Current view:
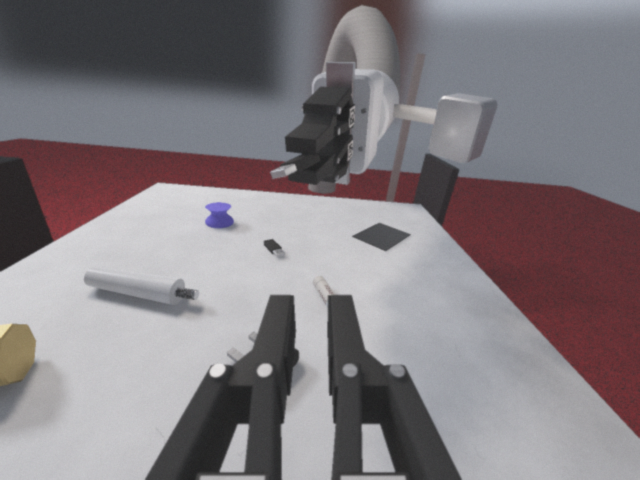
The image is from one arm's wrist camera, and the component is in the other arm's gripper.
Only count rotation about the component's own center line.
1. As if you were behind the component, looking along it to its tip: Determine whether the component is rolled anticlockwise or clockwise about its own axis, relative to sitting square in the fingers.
clockwise

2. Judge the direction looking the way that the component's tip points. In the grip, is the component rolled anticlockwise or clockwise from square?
clockwise

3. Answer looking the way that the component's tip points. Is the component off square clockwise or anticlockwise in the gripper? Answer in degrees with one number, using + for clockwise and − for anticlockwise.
20

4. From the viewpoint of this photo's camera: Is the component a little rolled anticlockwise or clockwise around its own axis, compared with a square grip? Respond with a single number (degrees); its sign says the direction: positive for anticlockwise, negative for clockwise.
20

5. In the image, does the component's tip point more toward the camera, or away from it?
toward
